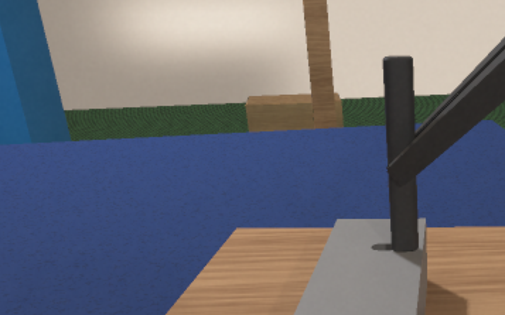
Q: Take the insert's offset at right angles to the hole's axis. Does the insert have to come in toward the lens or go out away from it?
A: out

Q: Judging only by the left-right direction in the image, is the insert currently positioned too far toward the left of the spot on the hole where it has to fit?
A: No

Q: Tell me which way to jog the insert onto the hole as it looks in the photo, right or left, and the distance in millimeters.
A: Left, 6.1 millimeters

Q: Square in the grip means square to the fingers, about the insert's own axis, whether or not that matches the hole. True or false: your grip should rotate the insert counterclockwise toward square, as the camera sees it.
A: False

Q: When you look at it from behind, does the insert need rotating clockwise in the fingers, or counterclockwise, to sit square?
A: clockwise

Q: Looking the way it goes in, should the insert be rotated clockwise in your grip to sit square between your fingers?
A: Yes

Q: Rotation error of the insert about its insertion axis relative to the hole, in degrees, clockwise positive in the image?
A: -12
